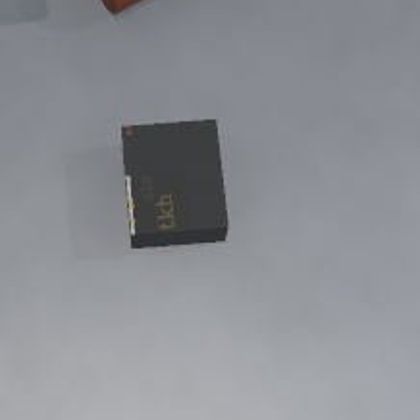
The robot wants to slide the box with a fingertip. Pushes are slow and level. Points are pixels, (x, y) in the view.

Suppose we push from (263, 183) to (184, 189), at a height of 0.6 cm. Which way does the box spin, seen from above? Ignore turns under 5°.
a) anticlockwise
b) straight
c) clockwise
b
